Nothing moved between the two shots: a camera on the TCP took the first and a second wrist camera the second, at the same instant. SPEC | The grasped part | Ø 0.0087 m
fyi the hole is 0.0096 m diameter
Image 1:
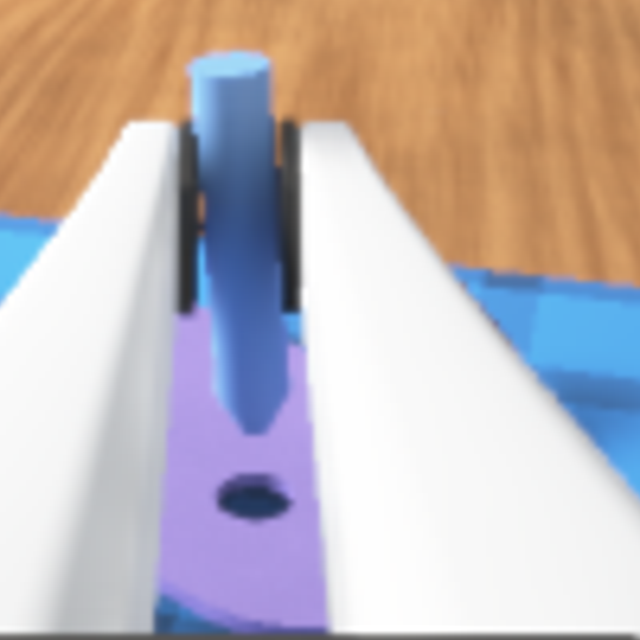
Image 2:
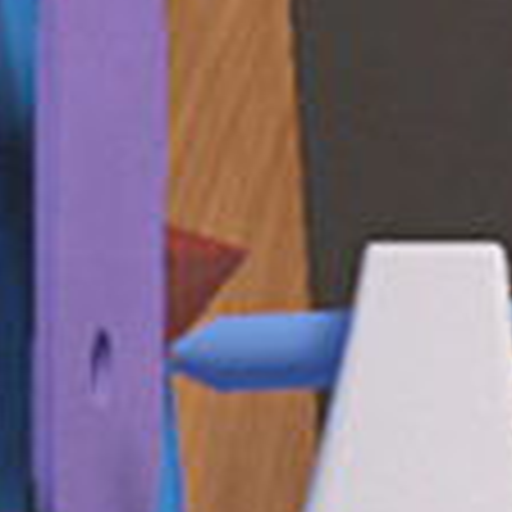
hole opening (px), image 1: x=255, y=496
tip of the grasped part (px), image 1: x=255, y=429
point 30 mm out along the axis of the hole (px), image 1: x=255, y=266
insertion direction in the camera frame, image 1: [0.01, 0.94, 0.35]
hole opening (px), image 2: x=101, y=368
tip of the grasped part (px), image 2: x=173, y=358
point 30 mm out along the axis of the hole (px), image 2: x=367, y=372
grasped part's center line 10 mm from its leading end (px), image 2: x=260, y=353
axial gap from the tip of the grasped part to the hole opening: 7.8 mm
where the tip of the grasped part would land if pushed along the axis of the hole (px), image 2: x=105, y=357
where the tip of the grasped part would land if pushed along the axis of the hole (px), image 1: x=255, y=485
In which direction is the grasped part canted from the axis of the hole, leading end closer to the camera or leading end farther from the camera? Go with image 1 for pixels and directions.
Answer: closer
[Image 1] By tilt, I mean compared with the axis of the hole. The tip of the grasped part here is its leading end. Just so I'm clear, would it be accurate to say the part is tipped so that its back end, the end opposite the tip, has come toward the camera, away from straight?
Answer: No
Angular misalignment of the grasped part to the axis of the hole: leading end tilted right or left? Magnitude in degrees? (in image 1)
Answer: 4° right
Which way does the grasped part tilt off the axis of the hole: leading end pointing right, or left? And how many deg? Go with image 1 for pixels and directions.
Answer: 4° right
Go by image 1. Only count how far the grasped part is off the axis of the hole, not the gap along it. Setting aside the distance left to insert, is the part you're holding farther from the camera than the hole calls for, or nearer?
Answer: Farther
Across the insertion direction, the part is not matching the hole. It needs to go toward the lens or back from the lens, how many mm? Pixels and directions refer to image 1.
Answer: Toward the lens, 2.1 mm.
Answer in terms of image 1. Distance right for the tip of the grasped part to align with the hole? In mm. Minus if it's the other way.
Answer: -0.1
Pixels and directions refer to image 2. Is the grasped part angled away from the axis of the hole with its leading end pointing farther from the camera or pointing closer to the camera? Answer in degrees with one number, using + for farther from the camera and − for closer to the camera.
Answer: 1
